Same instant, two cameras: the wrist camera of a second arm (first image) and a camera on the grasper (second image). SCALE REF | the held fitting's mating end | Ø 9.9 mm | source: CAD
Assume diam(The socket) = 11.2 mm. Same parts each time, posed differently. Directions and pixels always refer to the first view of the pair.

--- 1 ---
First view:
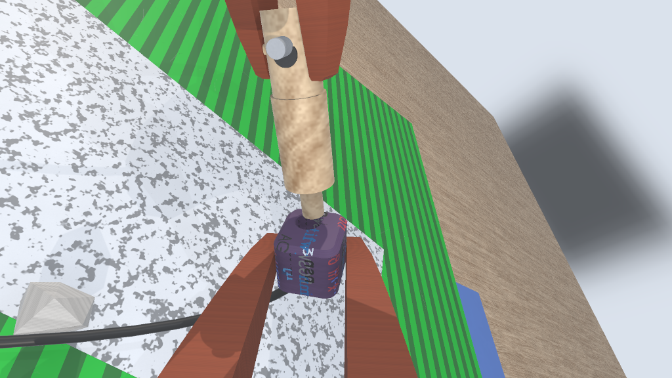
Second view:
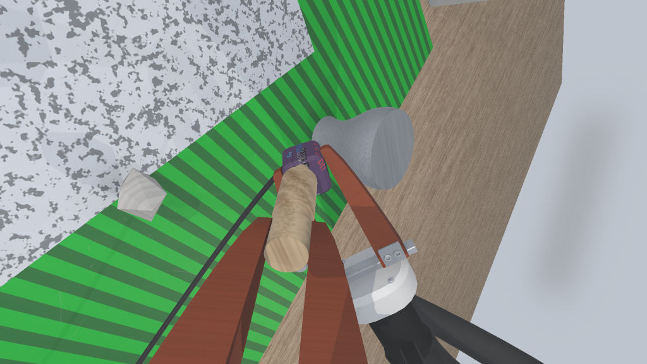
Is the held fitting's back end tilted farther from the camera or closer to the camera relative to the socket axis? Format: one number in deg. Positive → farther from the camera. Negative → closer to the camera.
6

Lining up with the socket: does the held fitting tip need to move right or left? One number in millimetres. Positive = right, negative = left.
-2.5

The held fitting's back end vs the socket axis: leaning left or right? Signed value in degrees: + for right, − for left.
-5

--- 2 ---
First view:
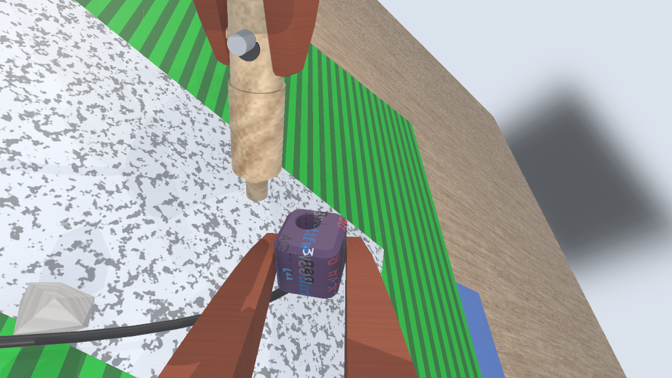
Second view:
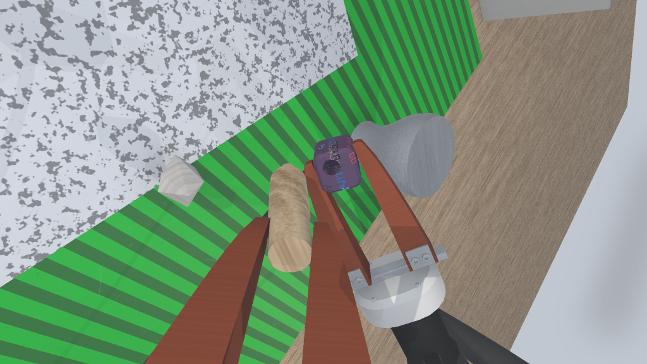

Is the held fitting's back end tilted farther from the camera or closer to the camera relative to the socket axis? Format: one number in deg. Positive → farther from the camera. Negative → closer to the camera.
-5

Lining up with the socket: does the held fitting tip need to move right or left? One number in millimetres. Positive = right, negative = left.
22.0

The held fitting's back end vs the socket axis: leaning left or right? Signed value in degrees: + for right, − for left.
6

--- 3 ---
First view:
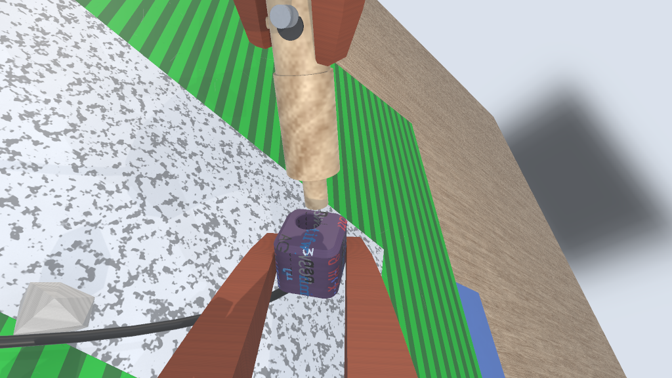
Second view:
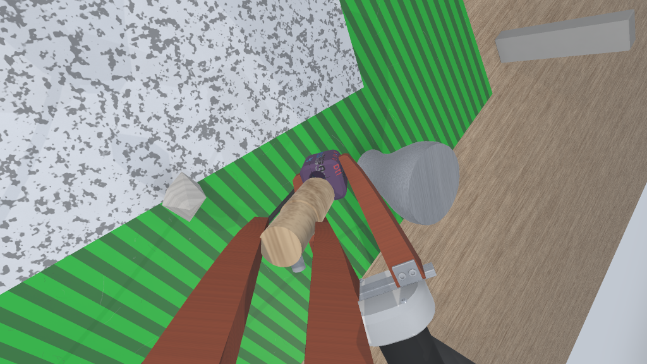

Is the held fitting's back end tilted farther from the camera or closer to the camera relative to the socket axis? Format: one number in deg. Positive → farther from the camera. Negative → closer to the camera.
7

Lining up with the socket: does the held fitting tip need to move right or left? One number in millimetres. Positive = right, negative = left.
-3.9

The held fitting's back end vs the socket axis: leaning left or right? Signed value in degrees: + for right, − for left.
-4

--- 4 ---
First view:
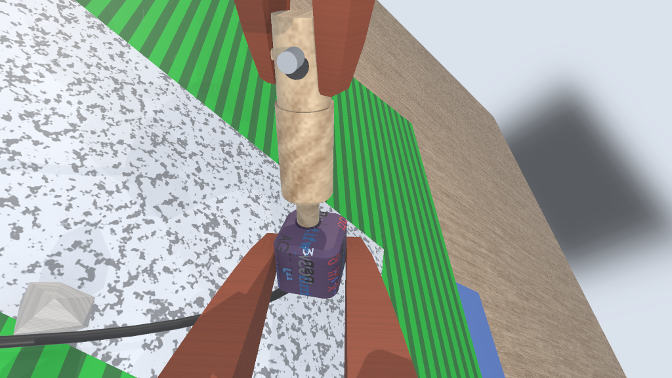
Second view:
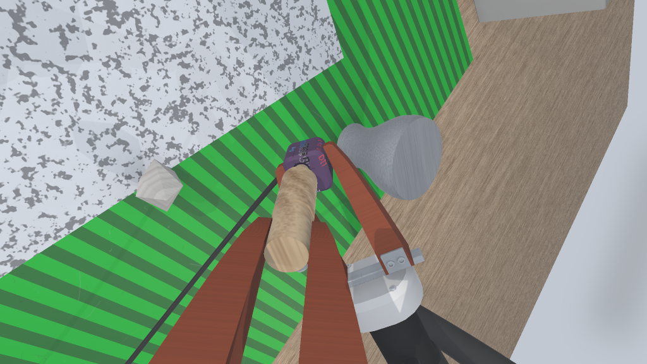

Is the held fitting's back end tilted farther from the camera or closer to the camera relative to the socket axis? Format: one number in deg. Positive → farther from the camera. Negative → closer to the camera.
0

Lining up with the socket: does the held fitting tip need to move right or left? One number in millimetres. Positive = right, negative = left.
0.0

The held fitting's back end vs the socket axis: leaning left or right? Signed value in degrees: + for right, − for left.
0

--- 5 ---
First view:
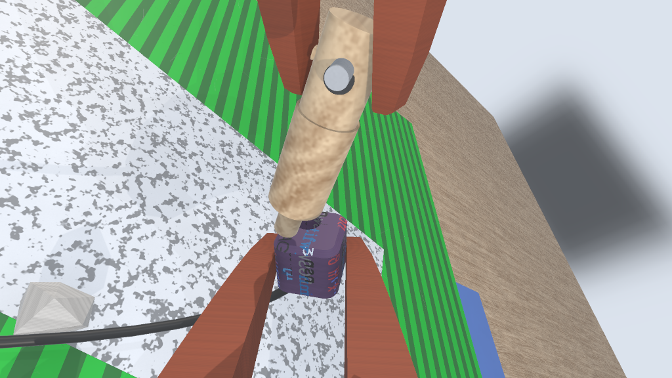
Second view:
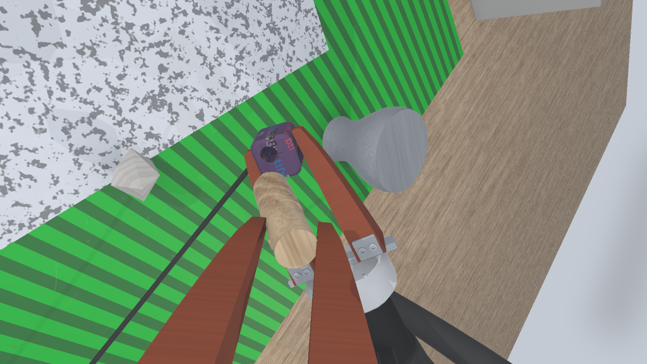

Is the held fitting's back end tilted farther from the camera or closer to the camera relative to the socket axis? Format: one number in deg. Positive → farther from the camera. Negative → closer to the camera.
-7

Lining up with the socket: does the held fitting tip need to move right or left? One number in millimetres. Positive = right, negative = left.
9.6

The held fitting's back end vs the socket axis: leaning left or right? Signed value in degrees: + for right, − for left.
18

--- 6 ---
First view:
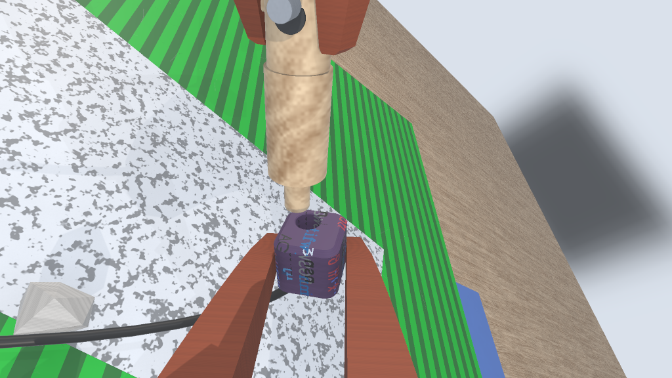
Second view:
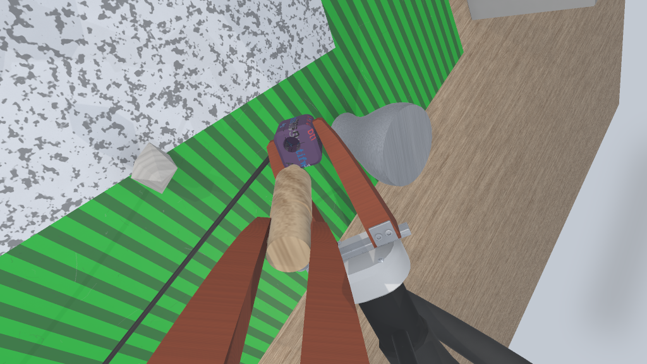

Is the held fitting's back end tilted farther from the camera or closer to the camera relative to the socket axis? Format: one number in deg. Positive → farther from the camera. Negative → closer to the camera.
-2

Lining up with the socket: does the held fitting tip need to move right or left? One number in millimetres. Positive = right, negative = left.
4.3

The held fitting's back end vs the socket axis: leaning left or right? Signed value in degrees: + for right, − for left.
3
